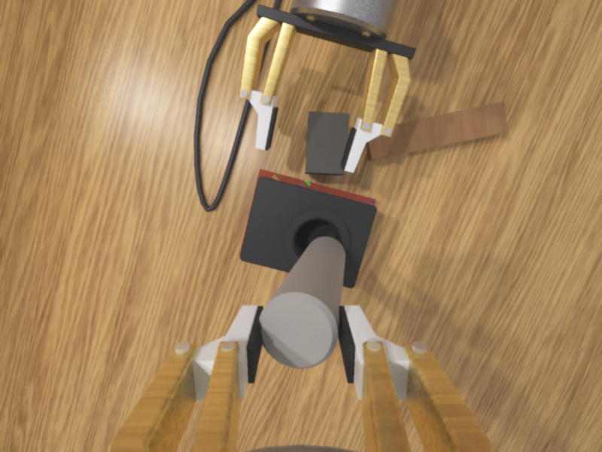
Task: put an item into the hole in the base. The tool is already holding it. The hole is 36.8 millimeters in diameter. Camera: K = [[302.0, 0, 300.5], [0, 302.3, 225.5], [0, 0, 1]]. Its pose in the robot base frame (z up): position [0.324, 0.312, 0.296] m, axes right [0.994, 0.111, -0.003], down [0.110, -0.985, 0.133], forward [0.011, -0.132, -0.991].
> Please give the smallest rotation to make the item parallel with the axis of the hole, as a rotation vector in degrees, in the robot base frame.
[-1, 9, 0]

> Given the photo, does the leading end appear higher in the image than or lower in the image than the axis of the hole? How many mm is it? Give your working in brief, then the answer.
Leading end at [325, 255], hole at [317, 242]
Gap along the axis ≈ 2.4 mm
Pushed straight in, it lands at [325, 254]
Its miss has a component of 12.4 px toward the bottom of the picture
Scale that way ≈ 1.2 px/mm
Offset = 12.4 / 1.2 = 10.3 mm
Answer: lower, 10.3 mm

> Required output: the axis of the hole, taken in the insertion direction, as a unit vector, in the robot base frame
[0.00, 0.00, -1.00]

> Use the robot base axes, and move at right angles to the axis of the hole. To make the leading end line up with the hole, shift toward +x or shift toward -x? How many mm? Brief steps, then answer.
Move to the right ≈ -6.8 mm, along [0.99, 0.11, 0.00]
Move toward the bottom of the picture ≈ -10.3 mm, along [0.11, -0.99, 0.00]
x: -6.8 × 0.99 + -10.3 × 0.11 = -7.9 mm
Answer: -x, 7.9 mm

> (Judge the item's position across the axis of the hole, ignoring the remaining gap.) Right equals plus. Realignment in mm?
-6.8 mm

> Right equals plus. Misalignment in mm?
6.8 mm

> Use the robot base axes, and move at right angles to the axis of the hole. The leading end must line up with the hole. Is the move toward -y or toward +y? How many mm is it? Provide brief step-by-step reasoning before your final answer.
Move to the right ≈ -6.8 mm, along [0.99, 0.11, 0.00]
Move toward the bottom of the picture ≈ -10.3 mm, along [0.11, -0.99, 0.00]
y: -6.8 × 0.11 + -10.3 × -0.99 = 9.4 mm
Answer: +y, 9.4 mm

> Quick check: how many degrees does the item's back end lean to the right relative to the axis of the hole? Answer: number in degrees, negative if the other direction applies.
-9

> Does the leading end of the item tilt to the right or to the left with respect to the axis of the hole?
right

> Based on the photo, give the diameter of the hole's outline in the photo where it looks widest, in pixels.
45 px

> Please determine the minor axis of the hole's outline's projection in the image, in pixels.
44 px

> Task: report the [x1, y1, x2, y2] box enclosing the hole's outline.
[295, 220, 339, 264]

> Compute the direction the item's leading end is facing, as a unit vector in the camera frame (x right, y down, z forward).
[0.17, -0.13, 0.98]
